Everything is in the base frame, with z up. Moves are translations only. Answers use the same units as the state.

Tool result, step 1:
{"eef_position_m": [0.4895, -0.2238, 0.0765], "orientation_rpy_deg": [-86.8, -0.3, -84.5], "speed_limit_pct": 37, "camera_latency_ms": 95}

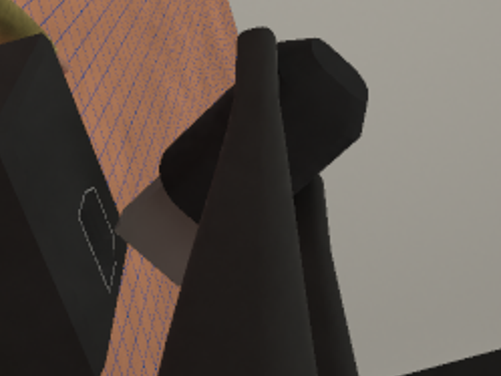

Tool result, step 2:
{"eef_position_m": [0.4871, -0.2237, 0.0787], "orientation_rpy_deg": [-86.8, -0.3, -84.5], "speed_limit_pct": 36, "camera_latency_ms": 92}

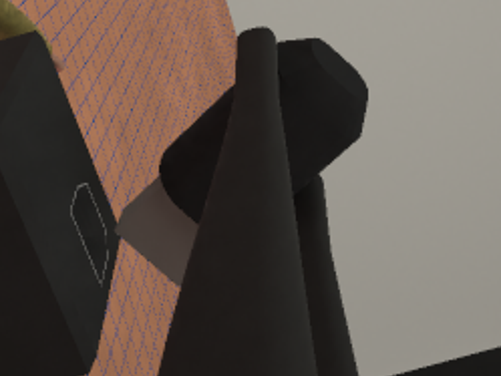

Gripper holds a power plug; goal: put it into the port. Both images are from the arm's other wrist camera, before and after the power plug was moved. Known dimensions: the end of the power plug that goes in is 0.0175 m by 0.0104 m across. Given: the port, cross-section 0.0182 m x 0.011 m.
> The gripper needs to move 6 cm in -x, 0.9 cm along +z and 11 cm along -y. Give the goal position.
[0.4271, -0.3337, 0.0877]
